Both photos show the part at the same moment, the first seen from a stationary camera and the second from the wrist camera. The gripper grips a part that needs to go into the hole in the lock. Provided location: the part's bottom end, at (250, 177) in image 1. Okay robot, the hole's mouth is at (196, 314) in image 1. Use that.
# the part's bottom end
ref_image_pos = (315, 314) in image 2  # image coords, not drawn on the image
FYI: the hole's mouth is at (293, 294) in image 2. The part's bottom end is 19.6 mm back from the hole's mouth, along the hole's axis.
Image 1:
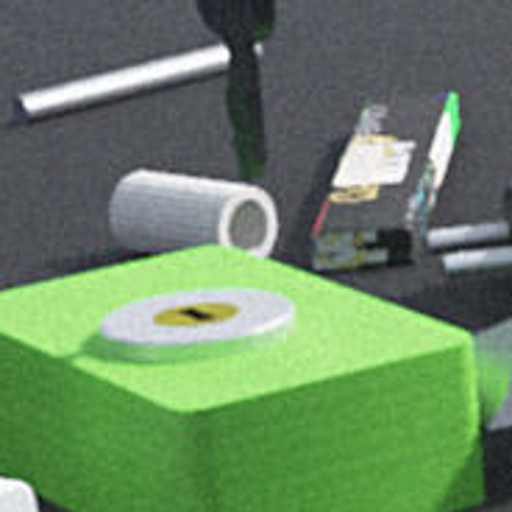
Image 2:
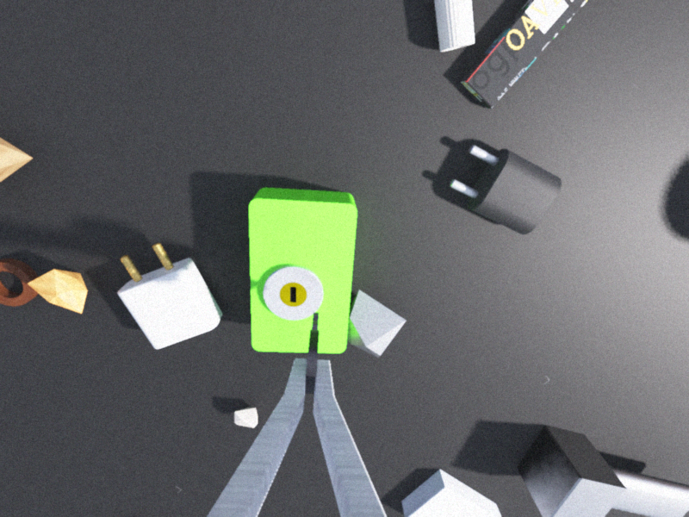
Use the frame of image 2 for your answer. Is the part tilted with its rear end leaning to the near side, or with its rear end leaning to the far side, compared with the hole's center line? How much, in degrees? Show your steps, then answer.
Tip at (315, 314)
30 mm back along its center line: (312, 356)
If it were straight, that would be at (314, 352)
The difference has a component of 4.3 px to the far side
At about 2.1 px/mm, that's 4.3 / 2.1 = 2.0 mm
Its rear end leans asin(2.0 / 30) = 4° that way, so its tip points to the near side
=> 4° to the far side

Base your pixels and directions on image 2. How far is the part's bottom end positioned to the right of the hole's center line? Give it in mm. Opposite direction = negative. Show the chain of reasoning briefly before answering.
Tip at (315, 314), hole at (293, 294)
Gap along the axis ≈ 19.6 mm
Pushed straight in, it lands at (316, 295)
Its miss has a component of 23.4 px right
Scale that way ≈ 1.95 px/mm
Offset = 23.4 / 1.95 = 12.0 mm
=> 12.0

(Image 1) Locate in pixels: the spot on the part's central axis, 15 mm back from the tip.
(241, 84)

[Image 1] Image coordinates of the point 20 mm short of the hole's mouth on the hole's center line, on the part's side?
(182, 189)

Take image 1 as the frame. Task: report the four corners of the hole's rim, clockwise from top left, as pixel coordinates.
(175, 311), (192, 307), (217, 317), (200, 322)

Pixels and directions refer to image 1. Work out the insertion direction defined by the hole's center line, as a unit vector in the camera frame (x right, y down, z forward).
[0.08, 0.93, 0.36]

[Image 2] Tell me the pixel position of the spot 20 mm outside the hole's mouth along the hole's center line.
(290, 314)

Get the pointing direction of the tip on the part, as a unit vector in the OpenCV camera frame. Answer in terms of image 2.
[-0.03, -0.43, 0.90]

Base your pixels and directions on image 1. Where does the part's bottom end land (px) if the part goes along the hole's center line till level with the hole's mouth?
(263, 299)
